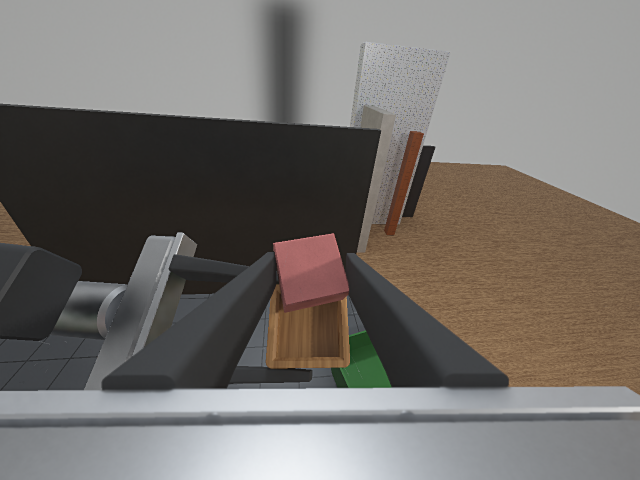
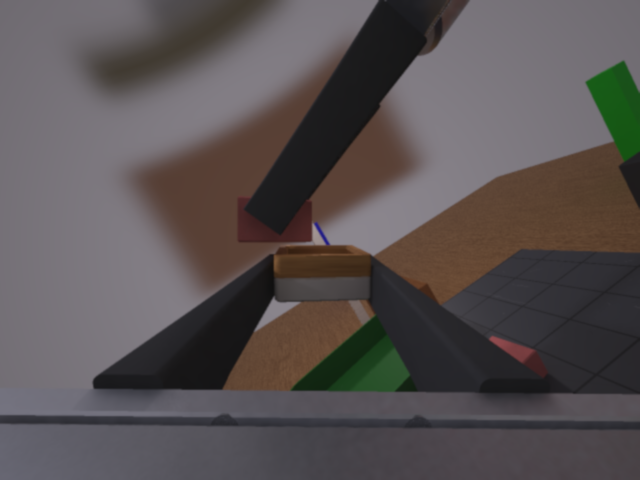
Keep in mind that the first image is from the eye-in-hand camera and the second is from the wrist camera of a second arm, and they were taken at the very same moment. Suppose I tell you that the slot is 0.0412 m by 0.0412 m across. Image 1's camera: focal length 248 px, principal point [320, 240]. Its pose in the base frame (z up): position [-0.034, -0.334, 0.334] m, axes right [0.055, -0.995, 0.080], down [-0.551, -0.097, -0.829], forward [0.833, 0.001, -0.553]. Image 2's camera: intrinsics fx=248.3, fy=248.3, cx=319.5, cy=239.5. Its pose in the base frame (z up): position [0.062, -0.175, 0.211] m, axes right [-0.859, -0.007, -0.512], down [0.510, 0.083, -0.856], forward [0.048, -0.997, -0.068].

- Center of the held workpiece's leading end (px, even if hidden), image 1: [307, 277]
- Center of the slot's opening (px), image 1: [308, 323]
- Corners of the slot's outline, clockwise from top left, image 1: [279, 292], [337, 292], [340, 356], [275, 357]
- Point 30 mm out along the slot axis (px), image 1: [308, 316]
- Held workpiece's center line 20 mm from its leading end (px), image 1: [310, 268]
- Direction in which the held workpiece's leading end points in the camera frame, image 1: [-0.14, 0.42, 0.90]
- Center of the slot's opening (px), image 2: [319, 249]
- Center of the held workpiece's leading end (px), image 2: [271, 242]
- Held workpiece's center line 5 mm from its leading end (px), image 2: [271, 234]
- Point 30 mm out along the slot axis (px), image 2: [319, 201]
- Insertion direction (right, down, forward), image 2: [0.00, 1.00, 0.08]
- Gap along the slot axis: 0.5 cm
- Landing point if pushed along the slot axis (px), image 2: [271, 249]
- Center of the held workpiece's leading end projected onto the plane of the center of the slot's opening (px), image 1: [307, 279]
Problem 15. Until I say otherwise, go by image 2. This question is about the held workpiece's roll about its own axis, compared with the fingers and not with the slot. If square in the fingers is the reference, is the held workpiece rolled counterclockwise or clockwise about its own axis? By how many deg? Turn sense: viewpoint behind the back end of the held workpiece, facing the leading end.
Counterclockwise, 14°
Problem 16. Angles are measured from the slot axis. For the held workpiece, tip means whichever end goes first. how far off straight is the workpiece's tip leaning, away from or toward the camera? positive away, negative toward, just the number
-6°
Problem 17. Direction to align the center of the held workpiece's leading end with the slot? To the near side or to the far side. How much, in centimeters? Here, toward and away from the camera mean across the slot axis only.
Far side, 0.1 cm
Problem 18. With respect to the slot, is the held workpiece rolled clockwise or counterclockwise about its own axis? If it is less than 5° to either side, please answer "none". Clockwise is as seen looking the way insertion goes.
Counterclockwise
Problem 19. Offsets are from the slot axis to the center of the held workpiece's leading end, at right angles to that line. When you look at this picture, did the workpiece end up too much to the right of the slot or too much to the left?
left
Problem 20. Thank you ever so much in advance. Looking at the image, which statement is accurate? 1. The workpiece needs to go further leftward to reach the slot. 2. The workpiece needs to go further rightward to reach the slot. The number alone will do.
2
